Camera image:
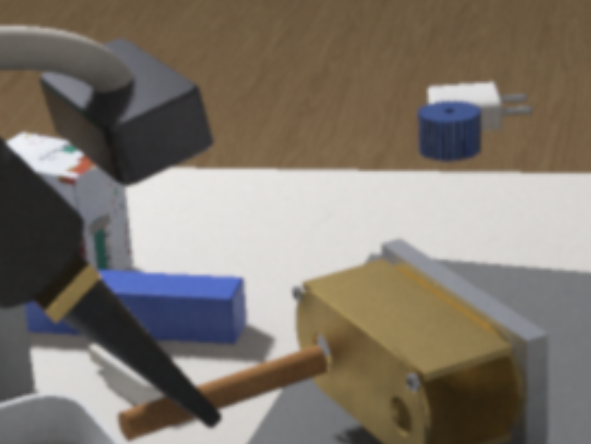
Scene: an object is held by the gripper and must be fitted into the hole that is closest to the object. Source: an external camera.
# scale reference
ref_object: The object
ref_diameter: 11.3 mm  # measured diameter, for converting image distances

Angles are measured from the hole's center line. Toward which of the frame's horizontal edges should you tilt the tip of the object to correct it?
Toward the bottom edge
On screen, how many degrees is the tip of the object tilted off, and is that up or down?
1.8°, up
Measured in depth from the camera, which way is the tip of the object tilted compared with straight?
Away from the camera
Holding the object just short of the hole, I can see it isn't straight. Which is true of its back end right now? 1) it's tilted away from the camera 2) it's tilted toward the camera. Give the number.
2
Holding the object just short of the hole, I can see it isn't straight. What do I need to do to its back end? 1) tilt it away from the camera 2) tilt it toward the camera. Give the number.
1
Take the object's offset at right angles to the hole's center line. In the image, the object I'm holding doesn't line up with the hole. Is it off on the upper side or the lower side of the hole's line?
lower
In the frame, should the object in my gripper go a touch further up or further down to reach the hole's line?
up
